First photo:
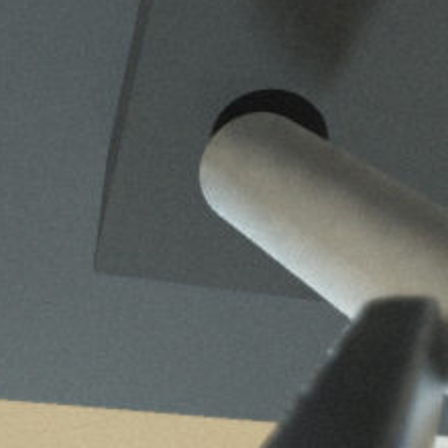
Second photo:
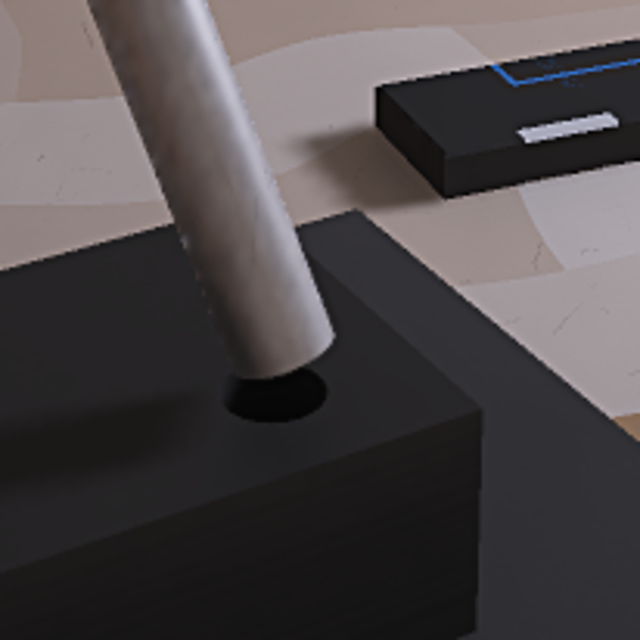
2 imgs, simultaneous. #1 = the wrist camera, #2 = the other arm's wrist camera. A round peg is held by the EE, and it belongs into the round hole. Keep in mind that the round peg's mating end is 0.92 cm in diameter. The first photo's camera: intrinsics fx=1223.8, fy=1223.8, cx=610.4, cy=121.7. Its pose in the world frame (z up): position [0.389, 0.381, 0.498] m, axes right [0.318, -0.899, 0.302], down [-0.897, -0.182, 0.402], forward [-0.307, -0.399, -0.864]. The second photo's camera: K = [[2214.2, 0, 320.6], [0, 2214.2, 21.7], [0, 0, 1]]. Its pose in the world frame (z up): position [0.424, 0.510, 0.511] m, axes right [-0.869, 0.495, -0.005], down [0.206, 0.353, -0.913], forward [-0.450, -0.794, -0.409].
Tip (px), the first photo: (256, 168)
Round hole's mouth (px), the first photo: (270, 141)
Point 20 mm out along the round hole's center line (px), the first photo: (288, 262)
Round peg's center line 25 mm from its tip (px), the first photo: (410, 270)
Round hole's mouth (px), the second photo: (273, 391)
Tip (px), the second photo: (283, 351)
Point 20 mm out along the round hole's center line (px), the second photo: (269, 190)
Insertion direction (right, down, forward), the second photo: [0.01, 0.91, 0.41]
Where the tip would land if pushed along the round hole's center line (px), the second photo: (284, 397)
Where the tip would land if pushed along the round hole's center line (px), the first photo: (253, 143)
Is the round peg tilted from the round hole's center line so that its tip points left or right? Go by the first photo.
Left
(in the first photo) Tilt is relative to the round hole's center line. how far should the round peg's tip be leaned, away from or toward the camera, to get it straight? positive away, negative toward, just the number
-6°
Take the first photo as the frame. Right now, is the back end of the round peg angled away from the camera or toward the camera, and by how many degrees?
Toward the camera, 6 degrees
